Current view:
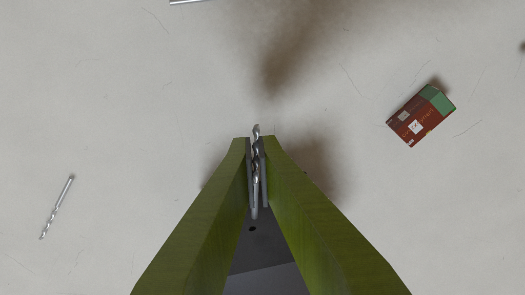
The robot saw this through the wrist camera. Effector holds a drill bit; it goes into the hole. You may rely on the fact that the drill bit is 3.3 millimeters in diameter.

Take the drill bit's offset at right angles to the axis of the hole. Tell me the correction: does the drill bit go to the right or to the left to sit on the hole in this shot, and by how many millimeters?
To the left, 2.8 millimeters

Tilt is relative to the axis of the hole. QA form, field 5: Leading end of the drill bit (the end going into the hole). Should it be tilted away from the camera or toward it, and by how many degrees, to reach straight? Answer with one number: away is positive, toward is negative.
-15°

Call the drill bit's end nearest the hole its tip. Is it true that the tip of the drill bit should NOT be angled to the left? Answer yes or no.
yes

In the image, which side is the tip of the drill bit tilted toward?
Left

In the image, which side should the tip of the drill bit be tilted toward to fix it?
Right
